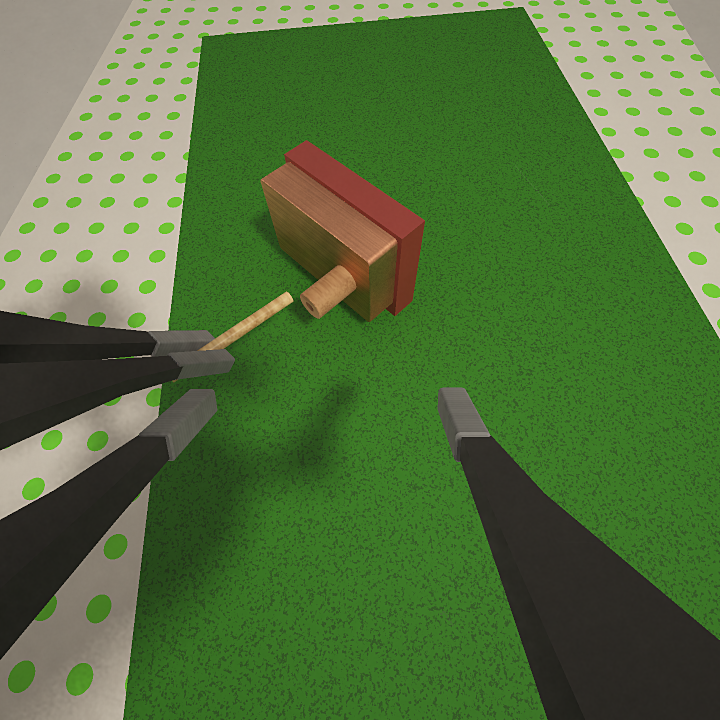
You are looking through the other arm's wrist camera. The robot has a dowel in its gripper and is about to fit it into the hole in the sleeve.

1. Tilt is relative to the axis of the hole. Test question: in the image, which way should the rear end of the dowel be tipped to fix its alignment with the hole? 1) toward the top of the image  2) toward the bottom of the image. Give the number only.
2
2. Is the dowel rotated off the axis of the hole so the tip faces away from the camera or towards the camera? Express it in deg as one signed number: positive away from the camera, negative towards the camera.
2.4
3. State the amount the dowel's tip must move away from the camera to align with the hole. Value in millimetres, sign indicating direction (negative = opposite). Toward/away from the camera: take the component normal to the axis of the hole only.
17.1
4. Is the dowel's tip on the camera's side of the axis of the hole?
Yes
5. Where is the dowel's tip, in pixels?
x=289, y=296
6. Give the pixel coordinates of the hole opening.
x=309, y=306
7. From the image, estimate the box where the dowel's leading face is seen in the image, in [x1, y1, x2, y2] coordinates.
[285, 291, 293, 301]
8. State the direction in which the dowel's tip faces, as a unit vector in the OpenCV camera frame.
[0.73, -0.59, 0.34]
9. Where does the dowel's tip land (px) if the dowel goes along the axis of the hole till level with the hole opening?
x=304, y=284
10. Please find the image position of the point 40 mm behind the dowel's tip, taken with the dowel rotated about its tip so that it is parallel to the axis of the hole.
x=223, y=347
